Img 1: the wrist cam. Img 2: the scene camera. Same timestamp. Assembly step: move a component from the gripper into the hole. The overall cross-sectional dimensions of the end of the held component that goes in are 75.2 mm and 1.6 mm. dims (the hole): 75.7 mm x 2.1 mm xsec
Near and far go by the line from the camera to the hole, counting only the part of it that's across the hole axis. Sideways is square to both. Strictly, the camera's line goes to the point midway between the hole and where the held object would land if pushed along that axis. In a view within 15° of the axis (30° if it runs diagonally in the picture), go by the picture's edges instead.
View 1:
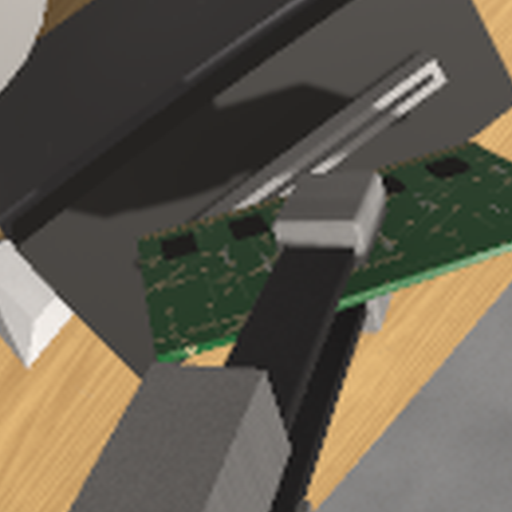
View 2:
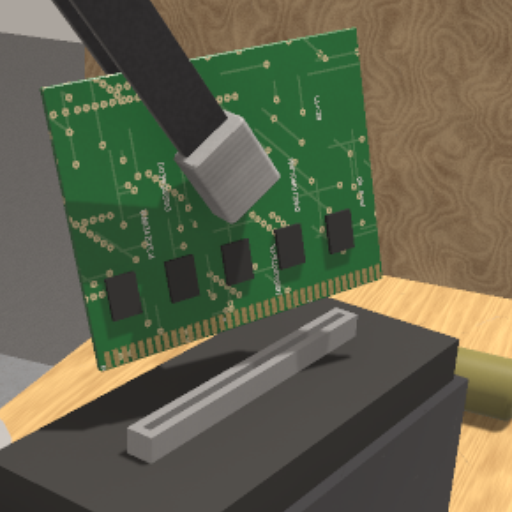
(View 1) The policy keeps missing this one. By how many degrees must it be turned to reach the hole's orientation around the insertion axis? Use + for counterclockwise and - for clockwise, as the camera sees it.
21°
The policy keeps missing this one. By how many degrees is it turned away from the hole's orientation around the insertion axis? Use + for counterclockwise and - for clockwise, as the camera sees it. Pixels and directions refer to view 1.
-21°
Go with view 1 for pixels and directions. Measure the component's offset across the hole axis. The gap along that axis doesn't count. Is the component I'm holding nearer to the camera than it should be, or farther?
It's nearer than it should be.
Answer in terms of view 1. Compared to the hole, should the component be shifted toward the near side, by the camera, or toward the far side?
Toward the far side, 1.7 mm.
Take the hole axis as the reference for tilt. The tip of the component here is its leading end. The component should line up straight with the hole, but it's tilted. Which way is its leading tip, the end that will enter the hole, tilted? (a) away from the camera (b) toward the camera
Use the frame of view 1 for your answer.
a
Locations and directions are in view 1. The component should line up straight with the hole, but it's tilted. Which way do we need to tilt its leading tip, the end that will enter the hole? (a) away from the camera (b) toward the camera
b
